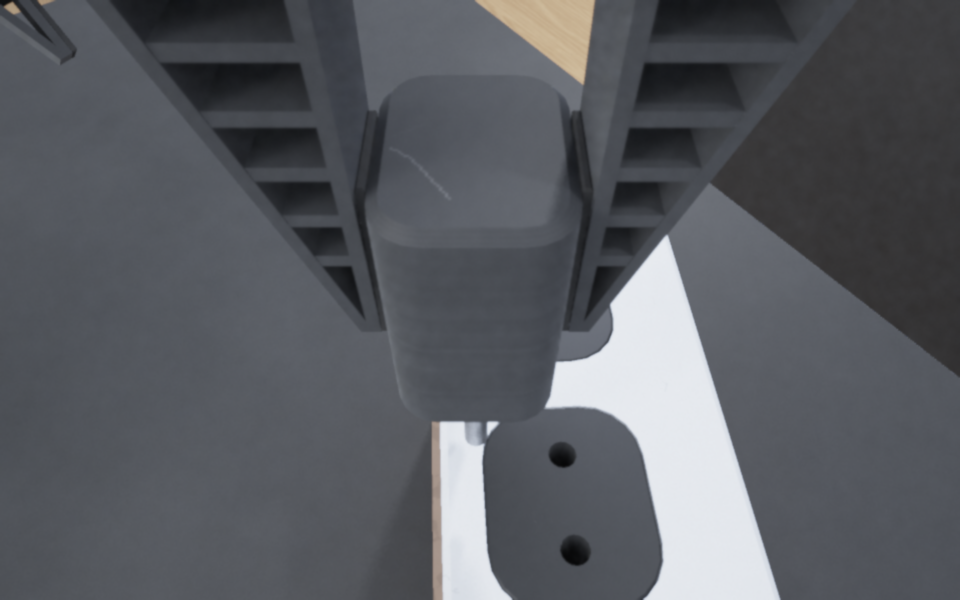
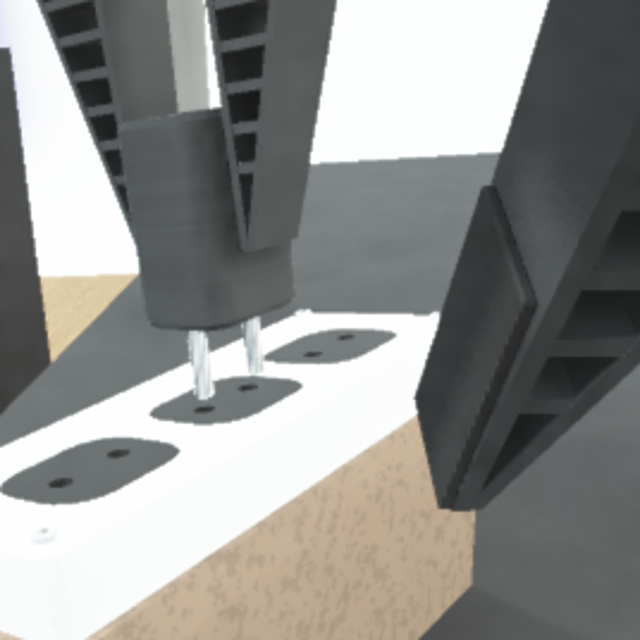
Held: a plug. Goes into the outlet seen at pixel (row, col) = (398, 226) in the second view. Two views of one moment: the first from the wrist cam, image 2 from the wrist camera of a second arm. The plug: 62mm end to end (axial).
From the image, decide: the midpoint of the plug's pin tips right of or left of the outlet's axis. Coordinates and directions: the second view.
Right

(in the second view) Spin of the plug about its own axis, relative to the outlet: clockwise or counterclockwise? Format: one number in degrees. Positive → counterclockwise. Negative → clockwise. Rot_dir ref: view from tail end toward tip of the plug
-3

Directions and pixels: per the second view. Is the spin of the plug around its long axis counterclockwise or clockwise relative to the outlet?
Clockwise

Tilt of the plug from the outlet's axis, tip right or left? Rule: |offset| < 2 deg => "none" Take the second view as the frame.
none

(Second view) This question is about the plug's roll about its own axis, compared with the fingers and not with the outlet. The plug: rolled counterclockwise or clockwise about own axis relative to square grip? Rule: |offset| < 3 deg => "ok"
ok

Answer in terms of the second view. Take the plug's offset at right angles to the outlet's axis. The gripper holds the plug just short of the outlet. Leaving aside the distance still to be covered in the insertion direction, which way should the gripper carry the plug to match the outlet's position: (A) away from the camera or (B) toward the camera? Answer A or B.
A

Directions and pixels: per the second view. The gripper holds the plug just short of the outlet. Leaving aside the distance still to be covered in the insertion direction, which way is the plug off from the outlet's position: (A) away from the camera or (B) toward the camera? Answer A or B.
B

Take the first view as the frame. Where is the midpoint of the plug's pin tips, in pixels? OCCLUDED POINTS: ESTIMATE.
[476, 392]

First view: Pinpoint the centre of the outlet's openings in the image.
[568, 500]

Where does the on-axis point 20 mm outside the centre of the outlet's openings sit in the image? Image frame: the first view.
[581, 456]

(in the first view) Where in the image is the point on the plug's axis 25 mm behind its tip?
[475, 317]

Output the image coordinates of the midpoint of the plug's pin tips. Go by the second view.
[231, 384]

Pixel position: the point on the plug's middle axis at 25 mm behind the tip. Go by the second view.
[218, 279]

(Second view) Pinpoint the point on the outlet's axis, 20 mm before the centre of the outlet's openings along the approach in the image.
[216, 324]

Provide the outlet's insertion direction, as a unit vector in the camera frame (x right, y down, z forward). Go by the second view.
[0.15, 0.93, 0.34]

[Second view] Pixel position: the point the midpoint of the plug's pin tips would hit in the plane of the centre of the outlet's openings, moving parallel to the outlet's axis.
[236, 427]

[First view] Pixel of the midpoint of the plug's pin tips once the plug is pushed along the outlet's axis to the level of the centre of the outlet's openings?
[476, 418]

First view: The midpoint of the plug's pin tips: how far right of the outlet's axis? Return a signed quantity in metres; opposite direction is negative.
-0.0203

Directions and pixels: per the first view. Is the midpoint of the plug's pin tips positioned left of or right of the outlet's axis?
Left

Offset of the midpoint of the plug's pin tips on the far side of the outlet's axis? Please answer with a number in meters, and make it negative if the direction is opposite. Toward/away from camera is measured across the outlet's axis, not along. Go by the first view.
0.0148
